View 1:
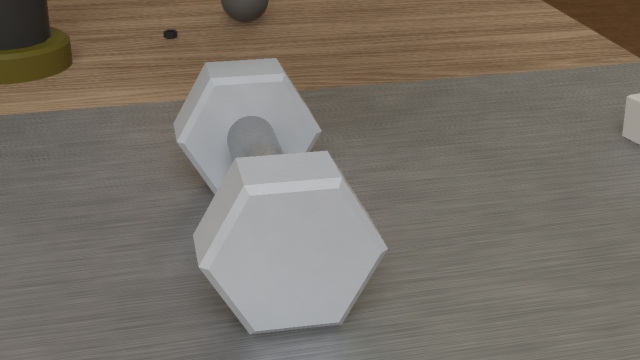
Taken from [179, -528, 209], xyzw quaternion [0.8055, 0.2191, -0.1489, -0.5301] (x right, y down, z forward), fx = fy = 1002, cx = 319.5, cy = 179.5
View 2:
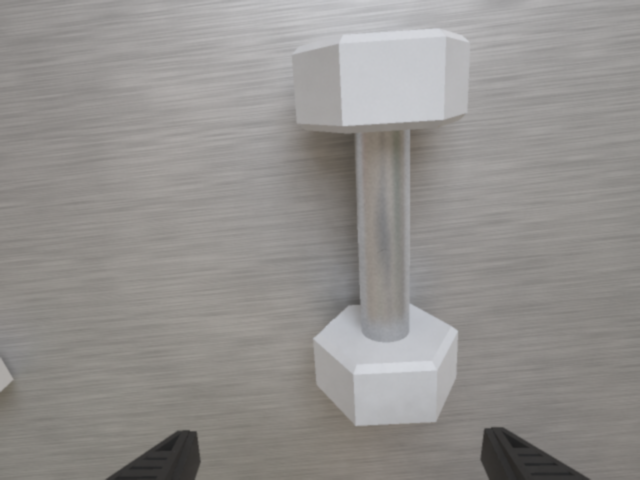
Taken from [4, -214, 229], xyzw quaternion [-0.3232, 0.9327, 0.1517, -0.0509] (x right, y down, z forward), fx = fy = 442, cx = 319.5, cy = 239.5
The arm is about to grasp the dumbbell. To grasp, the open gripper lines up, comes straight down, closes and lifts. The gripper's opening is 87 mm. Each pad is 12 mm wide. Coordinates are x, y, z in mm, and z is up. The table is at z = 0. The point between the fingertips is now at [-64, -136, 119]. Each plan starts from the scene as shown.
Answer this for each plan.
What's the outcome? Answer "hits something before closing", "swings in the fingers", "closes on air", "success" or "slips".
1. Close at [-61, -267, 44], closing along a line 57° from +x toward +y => hits something before closing
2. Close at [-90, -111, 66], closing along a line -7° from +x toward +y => closes on air
